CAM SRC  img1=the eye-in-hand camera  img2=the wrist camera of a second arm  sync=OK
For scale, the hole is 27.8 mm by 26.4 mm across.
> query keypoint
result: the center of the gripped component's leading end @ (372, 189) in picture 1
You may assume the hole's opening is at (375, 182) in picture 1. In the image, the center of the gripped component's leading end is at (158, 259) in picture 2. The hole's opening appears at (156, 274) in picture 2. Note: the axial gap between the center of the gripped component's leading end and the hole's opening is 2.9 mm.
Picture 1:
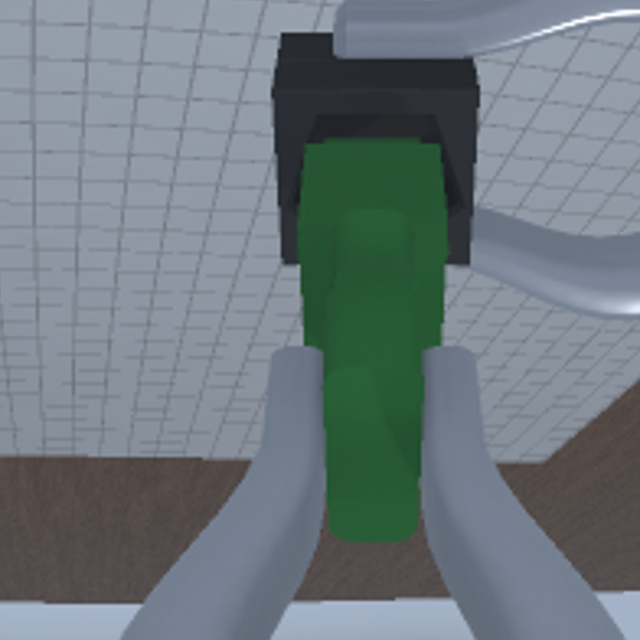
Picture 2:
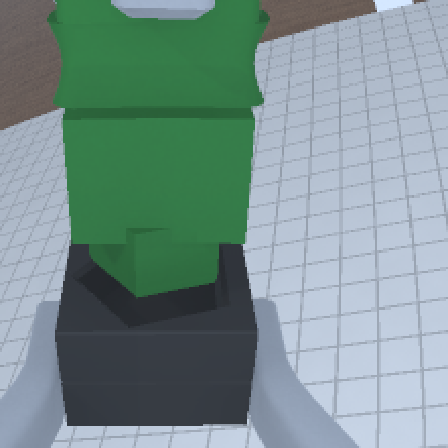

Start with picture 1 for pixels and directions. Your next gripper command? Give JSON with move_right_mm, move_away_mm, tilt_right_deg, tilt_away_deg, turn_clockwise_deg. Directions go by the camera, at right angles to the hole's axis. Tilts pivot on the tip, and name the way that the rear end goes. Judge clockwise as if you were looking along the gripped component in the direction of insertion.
{"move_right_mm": 0.5, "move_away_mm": 0.4, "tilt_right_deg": 0, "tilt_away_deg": 0, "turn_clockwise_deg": 0}
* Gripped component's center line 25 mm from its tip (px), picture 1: (372, 280)
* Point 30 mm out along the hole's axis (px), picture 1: (376, 291)
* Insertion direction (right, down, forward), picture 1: [0.01, -0.70, 0.71]
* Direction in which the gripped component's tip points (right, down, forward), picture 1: [0.01, -0.70, 0.72]
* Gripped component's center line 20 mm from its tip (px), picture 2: (158, 160)
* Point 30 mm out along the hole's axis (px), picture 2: (155, 122)
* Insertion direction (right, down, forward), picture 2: [0.01, 0.75, 0.66]
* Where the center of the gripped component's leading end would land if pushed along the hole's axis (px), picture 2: (158, 272)
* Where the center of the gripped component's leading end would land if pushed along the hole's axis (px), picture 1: (372, 180)
